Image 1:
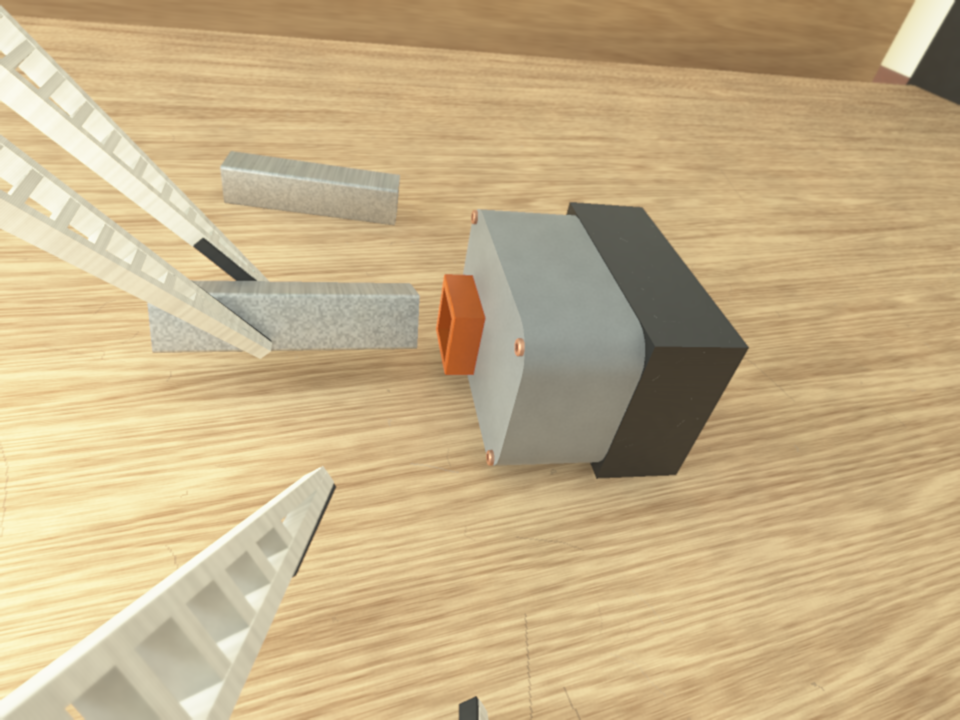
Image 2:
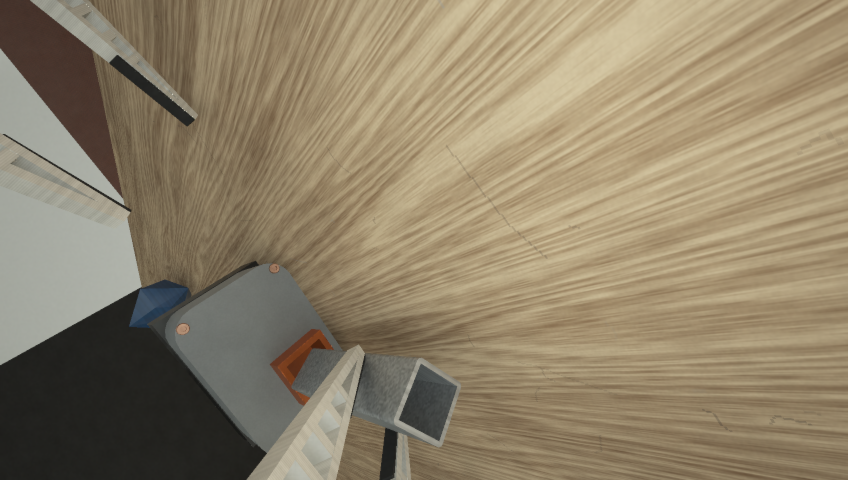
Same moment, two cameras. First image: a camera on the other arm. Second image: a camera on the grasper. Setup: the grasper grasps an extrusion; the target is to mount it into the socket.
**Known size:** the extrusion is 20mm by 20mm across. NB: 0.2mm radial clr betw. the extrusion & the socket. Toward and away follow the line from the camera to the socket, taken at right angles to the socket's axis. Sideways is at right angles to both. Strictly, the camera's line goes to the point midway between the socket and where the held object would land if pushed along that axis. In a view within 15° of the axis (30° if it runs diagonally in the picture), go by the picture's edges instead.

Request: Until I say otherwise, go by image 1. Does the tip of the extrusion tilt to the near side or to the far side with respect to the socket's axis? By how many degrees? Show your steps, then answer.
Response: If it were straight, the extrusion would be seen about 82° from end-on
It's seen about 79° from end-on
Its tail end leans 82 - 79 = 3° to the near side, so its tip points to the far side
Answer: far side, 3°
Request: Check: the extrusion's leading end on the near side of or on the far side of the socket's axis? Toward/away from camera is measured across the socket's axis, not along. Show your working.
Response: Image 1: tip at [413, 315], socket at [444, 324]
Image 2: tip at [319, 376], socket at [314, 367]
Let g be the gap along the axis, d the offset away from image 1's camera, and s the offset downward in image 1
s ≈ -3.0 mm
In image 1 it looks 11.3 mm out along the axis: 0.98 g + 0.18 d = 11.3
In image 2 it looks 3.4 mm out along the axis: 0.43 g + 0.9 d - 0.06 s = 3.4
Solving: g = 11.9 mm, d = -2.1 mm
Answer: near side
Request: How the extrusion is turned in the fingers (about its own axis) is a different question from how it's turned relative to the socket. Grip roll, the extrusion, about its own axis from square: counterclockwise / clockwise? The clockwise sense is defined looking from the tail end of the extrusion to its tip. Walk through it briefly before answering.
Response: Across its tip, its midline runs from [412, 341] to [414, 288]
Square in the fingers, that would run from [410, 336] to [416, 292]
So it's rolled about 22° counterclockwise
Answer: counterclockwise
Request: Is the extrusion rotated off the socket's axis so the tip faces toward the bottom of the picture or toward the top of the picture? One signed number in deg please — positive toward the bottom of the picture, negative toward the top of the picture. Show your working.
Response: Tip at [413, 315]
50 mm back along its center line: [268, 315]
If it were straight, that would be at [269, 311]
The difference has a component of 3.6 px toward the bottom of the picture
At about 2.91 px/mm, that's 3.6 / 2.91 = 1.2 mm
Its tail end leans asin(1.2 / 50) = 1° that way, so its tip points toward the top of the picture
Answer: -1
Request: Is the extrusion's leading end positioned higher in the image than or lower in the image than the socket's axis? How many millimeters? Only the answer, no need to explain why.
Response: higher, 3.0 mm
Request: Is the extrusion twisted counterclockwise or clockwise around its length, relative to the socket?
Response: counterclockwise
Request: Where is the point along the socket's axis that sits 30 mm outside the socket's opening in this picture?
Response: [362, 322]
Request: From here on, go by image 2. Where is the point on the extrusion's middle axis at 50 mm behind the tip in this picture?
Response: [371, 388]
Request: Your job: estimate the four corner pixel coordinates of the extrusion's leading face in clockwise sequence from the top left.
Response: [312, 347], [345, 365], [325, 405], [290, 388]
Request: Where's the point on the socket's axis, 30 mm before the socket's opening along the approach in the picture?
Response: [342, 374]
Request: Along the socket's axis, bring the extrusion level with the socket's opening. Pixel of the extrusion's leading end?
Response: [309, 373]
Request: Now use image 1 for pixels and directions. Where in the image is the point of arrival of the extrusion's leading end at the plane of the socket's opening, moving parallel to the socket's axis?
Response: [445, 316]
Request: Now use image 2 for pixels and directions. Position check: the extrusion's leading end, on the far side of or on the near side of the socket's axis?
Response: near side
